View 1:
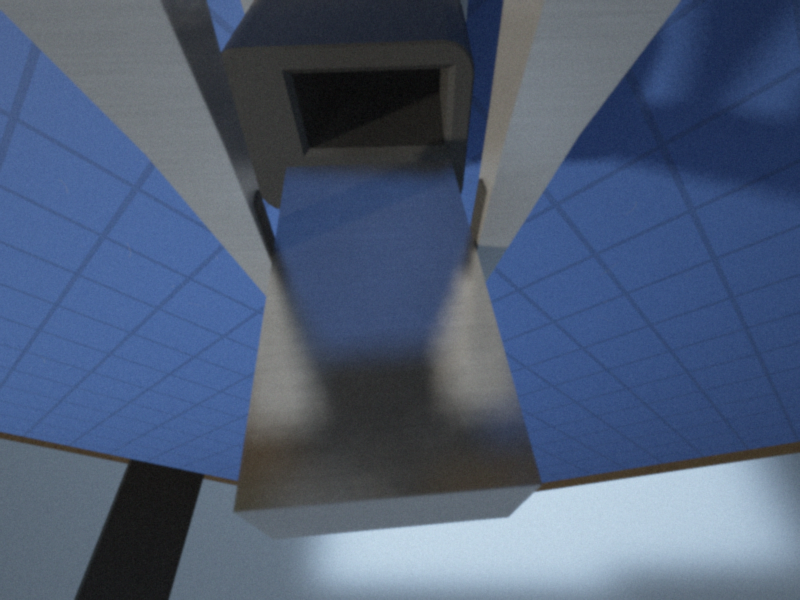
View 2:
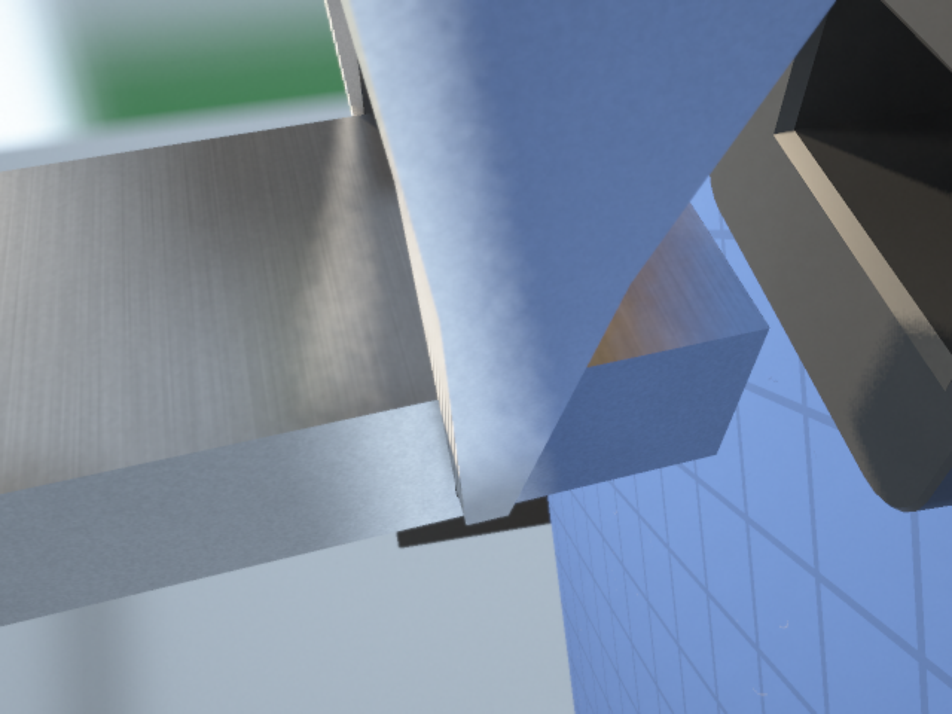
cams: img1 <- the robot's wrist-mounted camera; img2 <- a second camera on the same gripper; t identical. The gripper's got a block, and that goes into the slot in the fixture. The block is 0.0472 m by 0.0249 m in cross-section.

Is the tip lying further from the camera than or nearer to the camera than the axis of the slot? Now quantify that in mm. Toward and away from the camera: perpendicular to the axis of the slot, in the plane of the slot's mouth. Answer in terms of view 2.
8.4 mm further

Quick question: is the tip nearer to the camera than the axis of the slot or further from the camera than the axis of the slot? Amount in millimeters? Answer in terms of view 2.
8.4 mm further

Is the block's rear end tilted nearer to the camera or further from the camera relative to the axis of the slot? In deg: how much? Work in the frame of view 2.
5° nearer

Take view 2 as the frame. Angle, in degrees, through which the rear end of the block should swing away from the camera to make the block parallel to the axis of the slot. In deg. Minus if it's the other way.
5

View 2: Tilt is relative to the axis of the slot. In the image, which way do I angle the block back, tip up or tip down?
Tip down

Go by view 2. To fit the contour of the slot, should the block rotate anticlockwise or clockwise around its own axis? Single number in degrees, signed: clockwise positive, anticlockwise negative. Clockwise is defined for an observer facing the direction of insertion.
-2

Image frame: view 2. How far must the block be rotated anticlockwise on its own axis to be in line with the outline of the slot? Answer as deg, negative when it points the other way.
2
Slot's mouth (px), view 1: (372, 115)
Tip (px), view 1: (371, 198)
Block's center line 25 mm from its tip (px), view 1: (375, 255)
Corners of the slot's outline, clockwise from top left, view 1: (289, 76), (449, 71), (444, 148), (308, 151)
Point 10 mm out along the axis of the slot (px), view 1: (370, 132)
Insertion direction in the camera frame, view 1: [0.02, -0.80, 0.60]
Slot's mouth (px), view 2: (882, 154)
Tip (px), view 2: (661, 257)
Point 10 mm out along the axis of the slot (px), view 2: (805, 165)
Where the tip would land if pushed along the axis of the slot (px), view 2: (852, 230)
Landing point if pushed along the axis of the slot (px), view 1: (375, 149)
